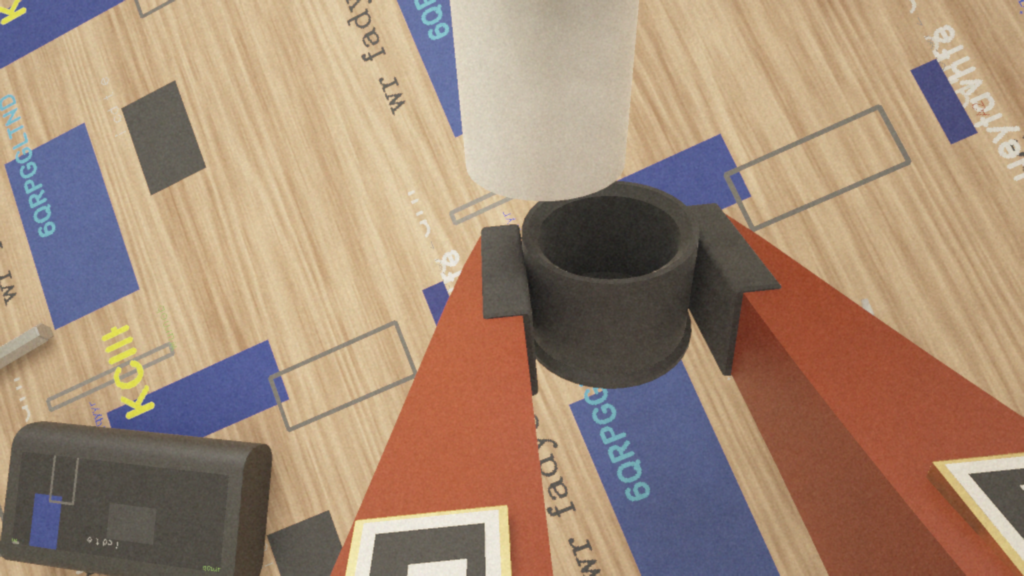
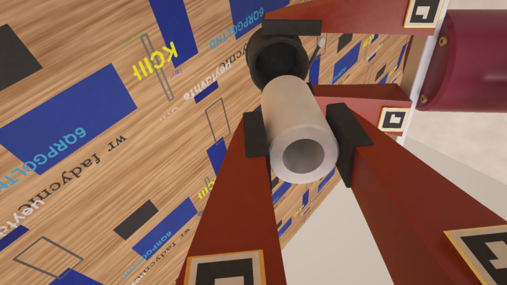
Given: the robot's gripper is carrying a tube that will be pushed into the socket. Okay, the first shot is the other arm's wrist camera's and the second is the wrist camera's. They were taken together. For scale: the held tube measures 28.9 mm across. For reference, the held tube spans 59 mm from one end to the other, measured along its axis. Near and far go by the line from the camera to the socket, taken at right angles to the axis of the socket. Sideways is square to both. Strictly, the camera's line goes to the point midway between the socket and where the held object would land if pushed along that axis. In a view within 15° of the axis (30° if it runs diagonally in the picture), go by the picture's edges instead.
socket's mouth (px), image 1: (608, 226)
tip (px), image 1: (544, 160)
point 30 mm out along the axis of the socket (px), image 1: (612, 83)
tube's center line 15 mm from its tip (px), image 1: (544, 78)
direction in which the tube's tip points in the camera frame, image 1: [0.04, 0.78, 0.62]
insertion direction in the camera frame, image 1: [0.08, 0.75, 0.65]
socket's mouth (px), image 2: (279, 68)
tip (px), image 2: (285, 99)
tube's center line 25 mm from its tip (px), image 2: (291, 119)
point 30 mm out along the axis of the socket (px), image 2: (287, 87)
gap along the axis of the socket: 17.7 mm
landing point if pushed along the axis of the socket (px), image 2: (281, 87)
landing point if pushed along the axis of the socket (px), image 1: (548, 238)
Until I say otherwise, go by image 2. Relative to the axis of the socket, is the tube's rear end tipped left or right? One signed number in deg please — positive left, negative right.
0.9
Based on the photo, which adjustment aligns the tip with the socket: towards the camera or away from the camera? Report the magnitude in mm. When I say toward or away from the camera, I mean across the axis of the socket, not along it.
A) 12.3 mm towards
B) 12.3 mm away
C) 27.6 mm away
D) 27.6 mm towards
A
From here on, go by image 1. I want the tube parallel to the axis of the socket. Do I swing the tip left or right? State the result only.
right
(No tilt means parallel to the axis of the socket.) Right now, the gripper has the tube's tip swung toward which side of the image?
Left
